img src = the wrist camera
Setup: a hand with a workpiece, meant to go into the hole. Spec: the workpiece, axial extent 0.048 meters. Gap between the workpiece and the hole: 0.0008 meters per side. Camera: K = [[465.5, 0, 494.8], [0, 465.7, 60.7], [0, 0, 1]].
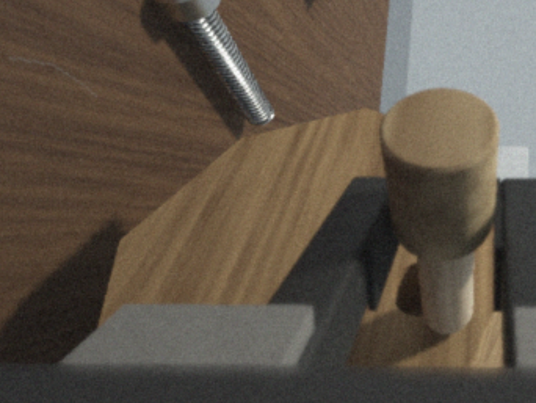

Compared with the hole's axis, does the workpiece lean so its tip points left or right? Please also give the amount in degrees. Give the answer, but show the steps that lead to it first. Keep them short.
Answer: Tip at [447, 307]
30 mm back along its center line: [443, 209]
If it were straight, that would be at [438, 208]
The difference has a component of 4.6 px right
At about 6.83 px/mm, that's 4.6 / 6.83 = 0.7 mm
Its rear end leans asin(0.7 / 30) = 1° that way, so its tip points left
=> 1° left
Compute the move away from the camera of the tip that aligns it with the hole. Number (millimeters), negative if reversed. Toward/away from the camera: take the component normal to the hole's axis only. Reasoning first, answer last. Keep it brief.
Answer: Tip at [447, 307], hole at [420, 287]
Gap along the axis ≈ 1.6 mm
Pushed straight in, it lands at [448, 311]
Its miss has a component of 29.7 px closer to the camera
Scale that way ≈ 5.14 px/mm
Offset = 29.7 / 5.14 = 5.8 mm
=> 5.8
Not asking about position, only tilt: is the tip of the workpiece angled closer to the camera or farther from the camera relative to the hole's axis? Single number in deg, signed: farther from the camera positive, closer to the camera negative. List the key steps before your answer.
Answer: If it were straight, the workpiece would be seen about 26° from end-on
It's seen about 26° from end-on
Its rear end leans 26 - 26 = 0°
=> 0
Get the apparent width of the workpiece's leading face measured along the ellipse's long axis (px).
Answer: 52
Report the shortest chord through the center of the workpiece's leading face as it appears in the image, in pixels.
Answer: 49
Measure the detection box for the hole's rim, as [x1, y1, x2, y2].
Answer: [392, 261, 448, 316]
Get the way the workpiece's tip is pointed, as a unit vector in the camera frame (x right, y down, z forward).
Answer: [-0.04, 0.80, 0.60]
